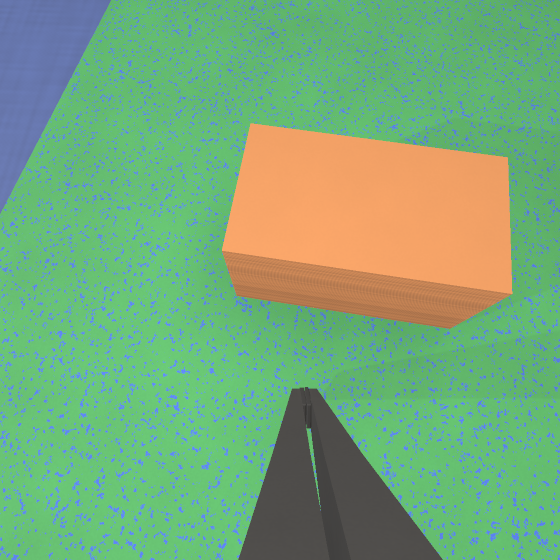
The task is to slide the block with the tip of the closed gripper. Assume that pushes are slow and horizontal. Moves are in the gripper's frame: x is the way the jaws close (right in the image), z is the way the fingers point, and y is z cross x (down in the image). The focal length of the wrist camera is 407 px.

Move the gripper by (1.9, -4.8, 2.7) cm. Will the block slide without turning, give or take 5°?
Yes.

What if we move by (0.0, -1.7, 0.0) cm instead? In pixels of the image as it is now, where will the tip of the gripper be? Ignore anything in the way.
(304, 358)

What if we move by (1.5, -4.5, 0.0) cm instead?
(345, 286)
